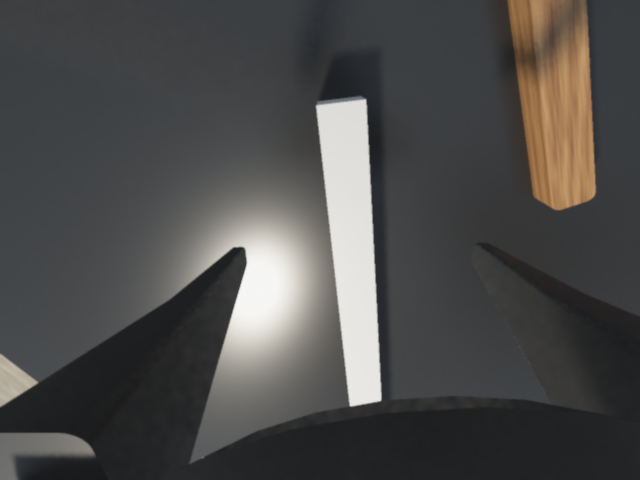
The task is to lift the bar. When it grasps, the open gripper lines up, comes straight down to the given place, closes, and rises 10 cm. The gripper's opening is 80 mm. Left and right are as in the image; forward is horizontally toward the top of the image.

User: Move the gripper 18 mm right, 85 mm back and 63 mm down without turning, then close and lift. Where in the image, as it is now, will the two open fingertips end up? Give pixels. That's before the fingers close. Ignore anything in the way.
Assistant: [308, 323] and [434, 322]

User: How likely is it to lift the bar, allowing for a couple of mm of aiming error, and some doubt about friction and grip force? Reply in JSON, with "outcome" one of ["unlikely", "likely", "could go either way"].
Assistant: {"outcome": "likely"}
